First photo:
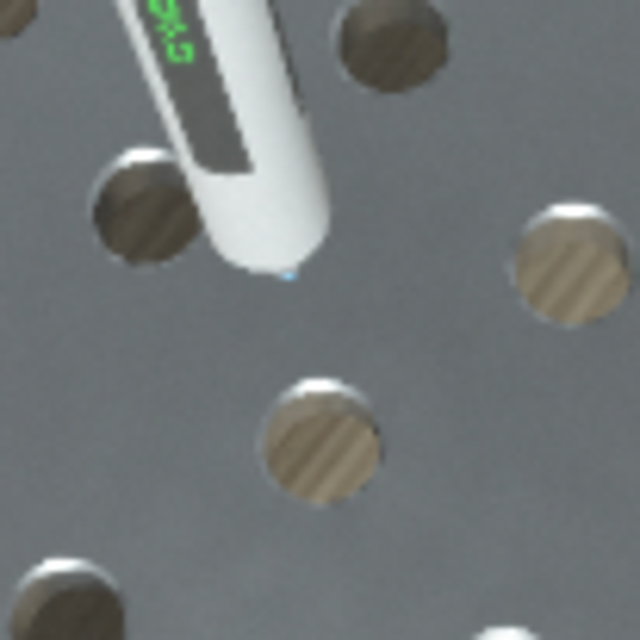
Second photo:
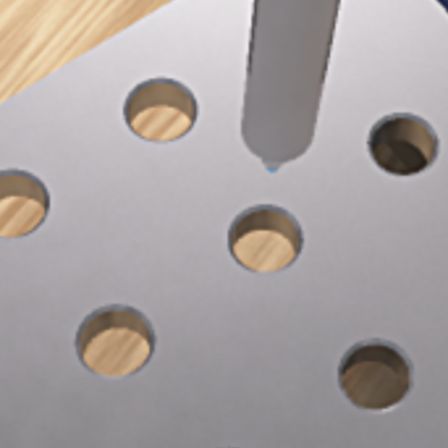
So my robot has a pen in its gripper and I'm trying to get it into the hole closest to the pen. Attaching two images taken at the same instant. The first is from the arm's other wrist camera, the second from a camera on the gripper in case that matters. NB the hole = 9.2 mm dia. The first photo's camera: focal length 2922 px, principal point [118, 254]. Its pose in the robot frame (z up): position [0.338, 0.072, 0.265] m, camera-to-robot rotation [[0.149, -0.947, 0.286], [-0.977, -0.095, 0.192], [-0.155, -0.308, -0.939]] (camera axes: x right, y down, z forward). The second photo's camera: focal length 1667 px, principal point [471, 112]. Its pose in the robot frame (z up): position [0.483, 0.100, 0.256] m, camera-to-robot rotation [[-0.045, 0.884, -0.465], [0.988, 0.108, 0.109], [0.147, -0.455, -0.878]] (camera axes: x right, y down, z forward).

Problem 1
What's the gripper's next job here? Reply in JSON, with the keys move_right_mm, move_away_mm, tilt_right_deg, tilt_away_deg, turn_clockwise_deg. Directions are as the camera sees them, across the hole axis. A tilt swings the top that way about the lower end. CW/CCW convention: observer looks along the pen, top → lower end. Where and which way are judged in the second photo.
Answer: {"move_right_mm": 0.1, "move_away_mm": 4.2, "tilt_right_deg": -1, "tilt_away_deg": 2, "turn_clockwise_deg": 0}
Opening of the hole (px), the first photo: [321, 443]
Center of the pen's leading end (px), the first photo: [288, 273]
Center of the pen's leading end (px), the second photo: [271, 169]
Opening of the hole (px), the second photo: [265, 238]
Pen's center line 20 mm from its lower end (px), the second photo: [282, 99]
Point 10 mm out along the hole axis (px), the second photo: [268, 209]
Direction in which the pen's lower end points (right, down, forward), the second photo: [-0.16, 0.42, 0.89]
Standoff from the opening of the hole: 31 mm
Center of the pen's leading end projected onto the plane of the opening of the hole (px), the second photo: [262, 267]
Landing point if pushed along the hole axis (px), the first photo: [328, 392]
